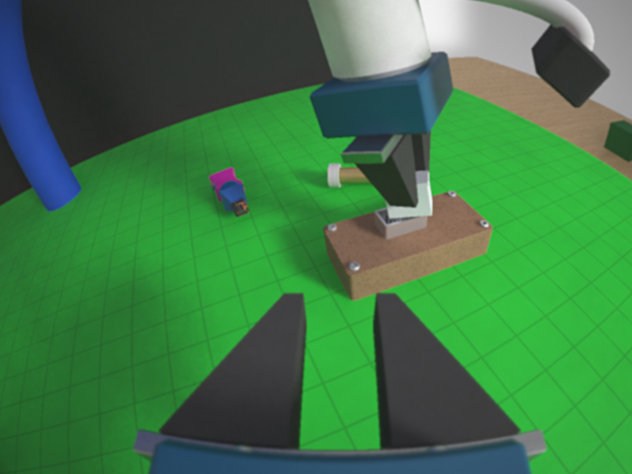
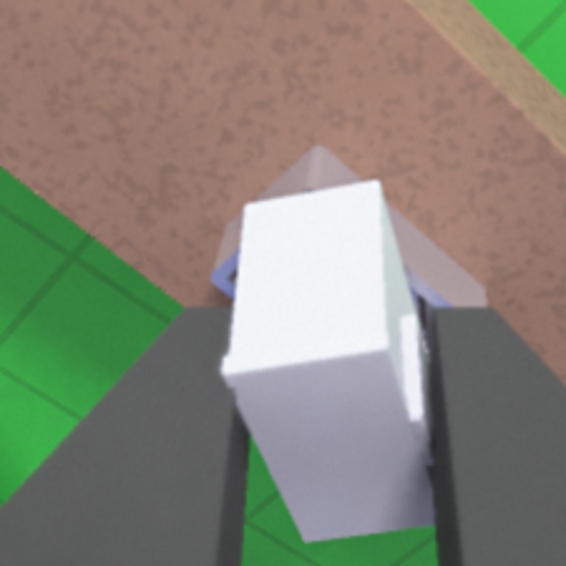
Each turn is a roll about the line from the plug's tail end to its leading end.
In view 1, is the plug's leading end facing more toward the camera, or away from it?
Away
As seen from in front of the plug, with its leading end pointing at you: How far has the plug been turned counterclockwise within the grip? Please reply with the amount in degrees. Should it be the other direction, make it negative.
-14
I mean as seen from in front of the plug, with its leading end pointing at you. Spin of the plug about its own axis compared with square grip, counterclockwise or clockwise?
Clockwise
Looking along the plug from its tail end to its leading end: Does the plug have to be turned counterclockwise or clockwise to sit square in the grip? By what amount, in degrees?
14 deg clockwise
